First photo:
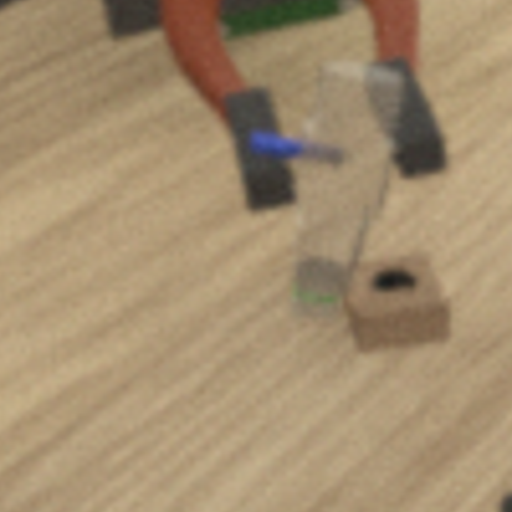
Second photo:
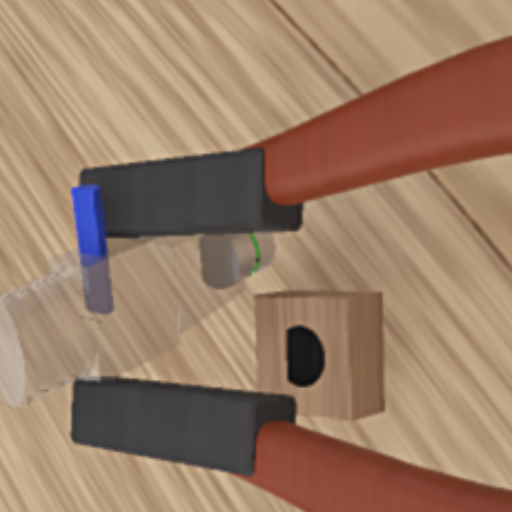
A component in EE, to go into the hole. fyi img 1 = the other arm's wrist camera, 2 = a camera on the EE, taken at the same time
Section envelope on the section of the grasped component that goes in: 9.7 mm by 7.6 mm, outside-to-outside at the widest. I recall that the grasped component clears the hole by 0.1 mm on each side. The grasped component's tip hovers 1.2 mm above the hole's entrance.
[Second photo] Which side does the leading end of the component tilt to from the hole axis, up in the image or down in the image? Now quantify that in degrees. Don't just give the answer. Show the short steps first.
Leading end at (252, 241)
50 mm back along its center line: (21, 347)
If it were straight, that would be at (3, 260)
The difference has a component of 87.9 px down in the image
At about 7.66 px/mm, that's 87.9 / 7.66 = 11.5 mm
Its tail end leans asin(11.5 / 50) = 13° that way, so its leading end points up in the image
So: up, 13 degrees

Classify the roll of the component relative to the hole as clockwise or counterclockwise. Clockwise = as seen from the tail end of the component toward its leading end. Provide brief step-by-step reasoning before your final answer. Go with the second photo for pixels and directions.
Across its leading end, its midline runs from (250, 214) to (254, 268)
Matched to the hole, that would run from (246, 213) to (258, 268)
So it's rolled about 9° clockwise
So: clockwise

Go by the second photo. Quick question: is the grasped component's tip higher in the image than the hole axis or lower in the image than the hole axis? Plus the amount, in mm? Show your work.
Leading end at (252, 241), hole at (300, 356)
Gap along the axis ≈ 1.2 mm
Pushed straight in, it lands at (257, 241)
Its miss has a component of 120.1 px up in the image
Scale that way ≈ 6.28 px/mm
Offset = 120.1 / 6.28 = 19.1 mm
So: higher, 19.1 mm

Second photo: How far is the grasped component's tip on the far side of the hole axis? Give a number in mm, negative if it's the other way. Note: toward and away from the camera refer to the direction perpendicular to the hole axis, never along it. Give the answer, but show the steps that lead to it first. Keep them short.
The second photo: leading end at (252, 241), hole at (300, 356)
The first photo: leading end at (312, 311), hole at (394, 282)
Let g be the gap along the axis, d the offset away from the second photo's camera, and s the offset downward in the second photo
s ≈ -19.1 mm
In the second photo it looks 3.9 mm out along the axis: 0.62 g + 0.78 d + 0.07 s = 3.9
In the first photo it looks -5.5 mm out along the axis: 0.82 g - 0.55 d + 0.18 s = -5.5
Solving: g = 1.3 mm, d = 5.7 mm
So: 5.7
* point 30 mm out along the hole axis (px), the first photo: (391, 156)
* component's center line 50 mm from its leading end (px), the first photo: (360, 86)
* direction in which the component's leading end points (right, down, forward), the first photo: [-0.19, 0.85, 0.50]
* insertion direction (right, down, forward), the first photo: [0.03, 0.83, 0.56]
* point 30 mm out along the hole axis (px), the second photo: (168, 382)
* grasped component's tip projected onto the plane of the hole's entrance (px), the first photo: (312, 316)
